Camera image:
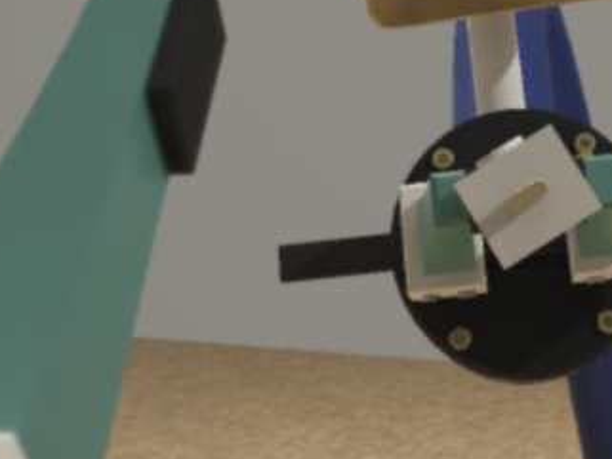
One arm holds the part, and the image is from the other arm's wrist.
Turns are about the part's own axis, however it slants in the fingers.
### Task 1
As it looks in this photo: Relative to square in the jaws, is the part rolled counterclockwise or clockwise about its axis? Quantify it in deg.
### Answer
Counterclockwise, 26°

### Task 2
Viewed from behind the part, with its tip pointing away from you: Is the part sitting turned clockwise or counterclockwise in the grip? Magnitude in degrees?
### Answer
Clockwise, 26°

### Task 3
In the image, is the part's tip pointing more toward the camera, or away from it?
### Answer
Toward
